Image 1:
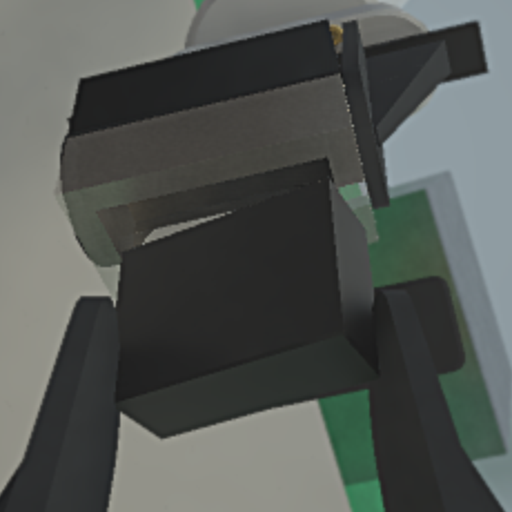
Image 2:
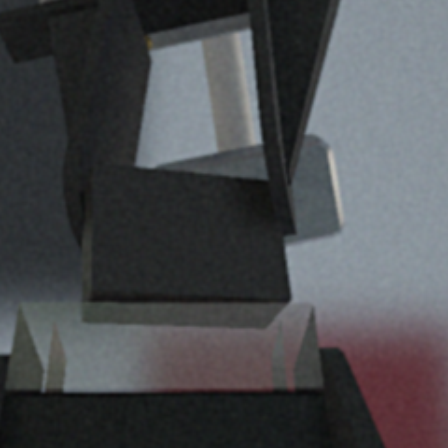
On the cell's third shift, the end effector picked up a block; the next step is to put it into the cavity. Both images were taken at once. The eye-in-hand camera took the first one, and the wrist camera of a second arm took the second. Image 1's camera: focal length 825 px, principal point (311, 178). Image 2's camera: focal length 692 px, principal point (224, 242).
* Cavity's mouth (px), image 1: (224, 219)
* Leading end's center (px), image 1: (243, 238)
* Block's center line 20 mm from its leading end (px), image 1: (244, 376)
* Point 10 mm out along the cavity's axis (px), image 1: (225, 273)
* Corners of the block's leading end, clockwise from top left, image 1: (122, 249), (328, 174), (365, 227), (170, 292)
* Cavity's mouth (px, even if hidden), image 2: (169, 339)
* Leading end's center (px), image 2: (186, 313)
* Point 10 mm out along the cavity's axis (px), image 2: (170, 281)
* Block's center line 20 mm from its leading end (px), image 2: (179, 199)
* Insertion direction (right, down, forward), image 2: [0.03, 0.81, -0.58]
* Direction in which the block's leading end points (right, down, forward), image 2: [0.08, 0.88, -0.47]
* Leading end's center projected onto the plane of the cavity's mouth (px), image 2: (186, 339)
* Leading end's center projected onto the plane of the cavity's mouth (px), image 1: (242, 215)
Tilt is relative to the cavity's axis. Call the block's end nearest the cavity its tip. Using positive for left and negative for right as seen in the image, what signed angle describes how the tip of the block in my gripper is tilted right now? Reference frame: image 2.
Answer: -4°
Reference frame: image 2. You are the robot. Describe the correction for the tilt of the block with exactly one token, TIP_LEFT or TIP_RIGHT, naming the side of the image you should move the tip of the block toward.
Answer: TIP_LEFT
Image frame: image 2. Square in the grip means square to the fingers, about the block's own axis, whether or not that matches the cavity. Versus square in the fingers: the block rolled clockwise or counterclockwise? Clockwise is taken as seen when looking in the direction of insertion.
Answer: Counterclockwise
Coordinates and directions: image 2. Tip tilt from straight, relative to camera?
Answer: 7° away from the camera.
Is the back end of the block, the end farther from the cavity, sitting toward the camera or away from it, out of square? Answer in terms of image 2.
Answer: Toward the camera
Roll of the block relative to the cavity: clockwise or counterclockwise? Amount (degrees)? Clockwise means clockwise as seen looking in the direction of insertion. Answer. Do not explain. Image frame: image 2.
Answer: Counterclockwise, 14°
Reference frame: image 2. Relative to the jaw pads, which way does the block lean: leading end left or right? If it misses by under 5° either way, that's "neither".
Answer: neither
